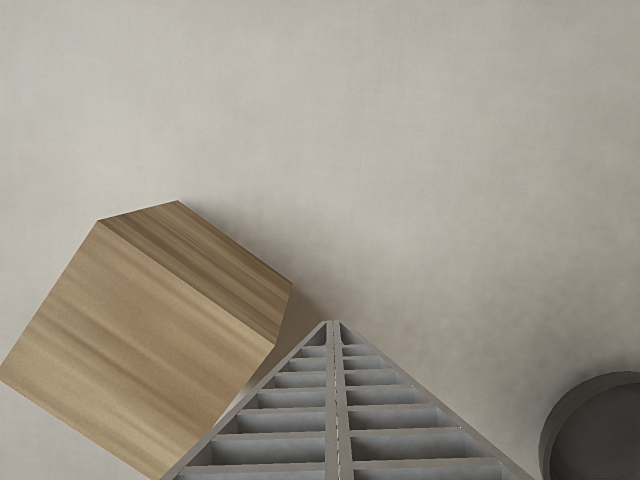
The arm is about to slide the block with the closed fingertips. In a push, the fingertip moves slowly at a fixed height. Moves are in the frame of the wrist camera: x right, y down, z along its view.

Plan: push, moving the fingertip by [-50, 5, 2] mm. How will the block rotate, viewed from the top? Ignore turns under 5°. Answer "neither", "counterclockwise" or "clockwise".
neither
